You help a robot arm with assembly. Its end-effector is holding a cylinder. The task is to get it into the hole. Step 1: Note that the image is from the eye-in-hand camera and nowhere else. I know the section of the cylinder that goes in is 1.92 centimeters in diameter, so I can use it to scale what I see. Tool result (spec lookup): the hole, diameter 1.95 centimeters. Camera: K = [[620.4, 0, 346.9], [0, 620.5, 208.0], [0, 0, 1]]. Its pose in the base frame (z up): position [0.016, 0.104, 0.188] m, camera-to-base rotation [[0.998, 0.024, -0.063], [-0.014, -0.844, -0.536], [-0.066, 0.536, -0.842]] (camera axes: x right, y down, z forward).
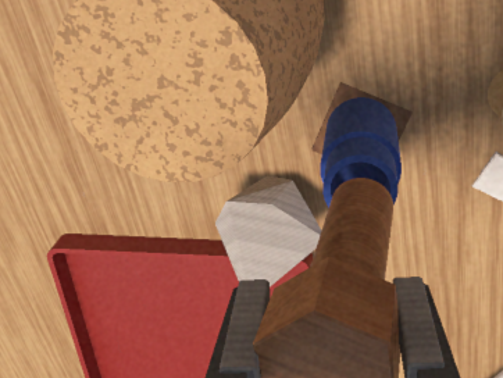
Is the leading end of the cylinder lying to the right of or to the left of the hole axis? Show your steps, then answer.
Tip at (362, 203), hole at (360, 190)
Gap along the axis ≈ 9.9 mm
Pushed straight in, it lands at (362, 189)
Its miss has a component of 2.5 px to the right
Scale that way ≈ 3.09 px/mm
Offset = 2.5 / 3.09 = 0.8 mm
=> Right

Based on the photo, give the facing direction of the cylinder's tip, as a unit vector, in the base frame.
[0.06, -0.08, -1.00]

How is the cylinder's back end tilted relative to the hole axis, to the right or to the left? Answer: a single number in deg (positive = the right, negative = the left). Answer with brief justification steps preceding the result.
Tip at (362, 203)
50 mm back along its center line: (341, 299)
If it were straight, that would be at (362, 296)
The difference has a component of 20.3 px to the left
At about 4.19 px/mm, that's 20.3 / 4.19 = 4.8 mm
Its back end leans asin(4.8 / 50) = 6° that way, so its tip points to the right
=> -6

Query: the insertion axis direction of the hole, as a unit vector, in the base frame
[-0.04, -0.10, -0.99]
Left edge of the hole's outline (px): (330, 189)
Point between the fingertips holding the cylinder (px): (331, 290)
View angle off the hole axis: 25 deg
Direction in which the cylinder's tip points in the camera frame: [0.12, -0.47, 0.88]
